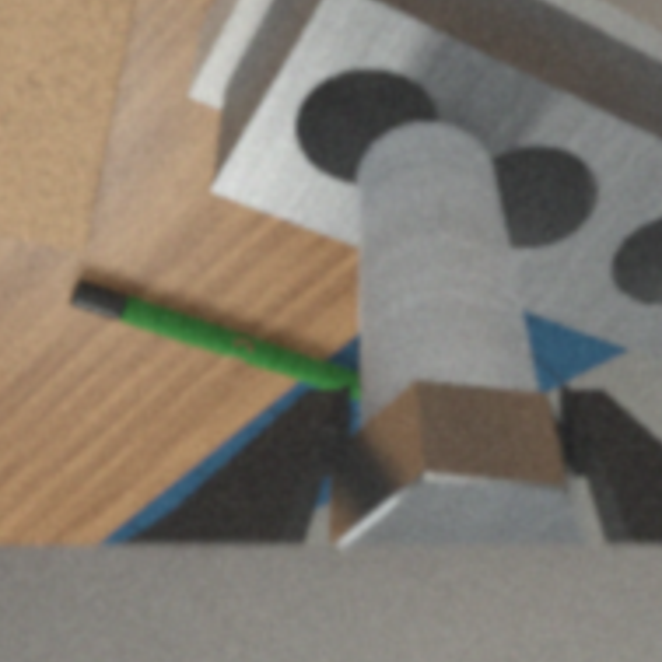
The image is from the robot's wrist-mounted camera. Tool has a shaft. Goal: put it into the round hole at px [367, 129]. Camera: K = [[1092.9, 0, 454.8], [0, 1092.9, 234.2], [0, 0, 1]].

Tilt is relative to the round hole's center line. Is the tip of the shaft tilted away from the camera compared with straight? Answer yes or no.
yes
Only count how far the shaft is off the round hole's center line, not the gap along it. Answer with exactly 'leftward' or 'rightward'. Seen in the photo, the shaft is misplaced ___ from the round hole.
rightward
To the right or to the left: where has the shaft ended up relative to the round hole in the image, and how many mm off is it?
To the right, 10 mm
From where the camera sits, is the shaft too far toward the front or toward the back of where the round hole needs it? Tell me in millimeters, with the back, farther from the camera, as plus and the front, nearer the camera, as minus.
+11 mm
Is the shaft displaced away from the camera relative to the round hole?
Yes
